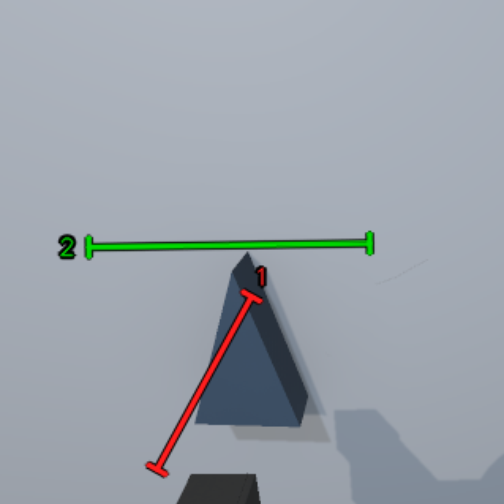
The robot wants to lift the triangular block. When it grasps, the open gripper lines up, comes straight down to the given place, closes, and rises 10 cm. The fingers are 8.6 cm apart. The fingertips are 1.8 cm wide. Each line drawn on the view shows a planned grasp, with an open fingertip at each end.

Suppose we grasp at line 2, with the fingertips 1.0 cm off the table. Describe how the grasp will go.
It's held firmly, and lifts cleanly.
